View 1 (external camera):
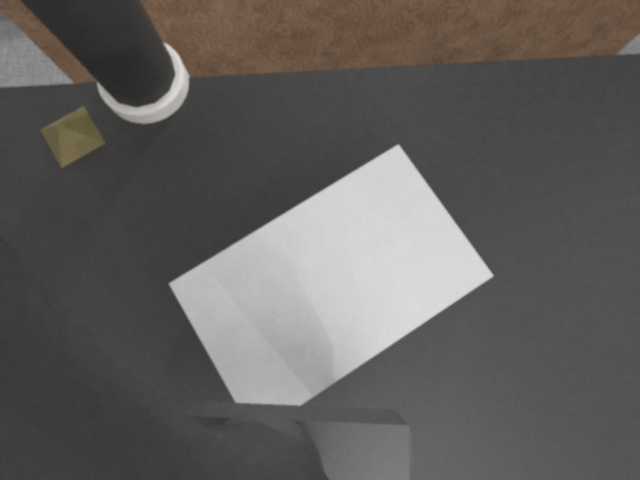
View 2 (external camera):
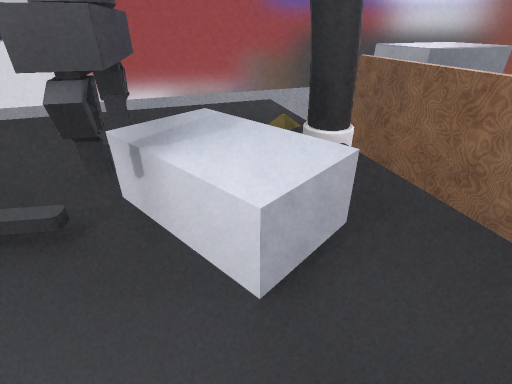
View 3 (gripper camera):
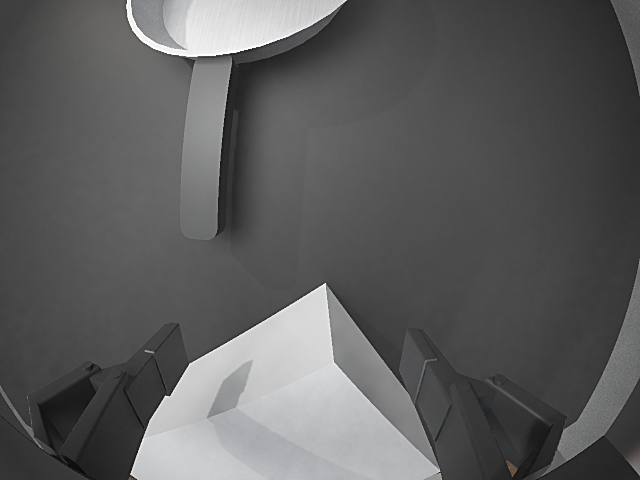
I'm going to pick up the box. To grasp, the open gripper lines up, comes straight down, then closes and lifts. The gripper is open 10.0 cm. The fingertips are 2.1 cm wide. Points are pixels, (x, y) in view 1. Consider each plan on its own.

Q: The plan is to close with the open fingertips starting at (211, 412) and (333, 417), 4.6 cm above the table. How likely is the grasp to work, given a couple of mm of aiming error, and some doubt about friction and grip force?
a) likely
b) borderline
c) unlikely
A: c

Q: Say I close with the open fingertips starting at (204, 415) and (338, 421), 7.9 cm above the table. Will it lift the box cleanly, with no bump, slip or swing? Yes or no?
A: No

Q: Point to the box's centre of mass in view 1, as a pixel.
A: (330, 284)
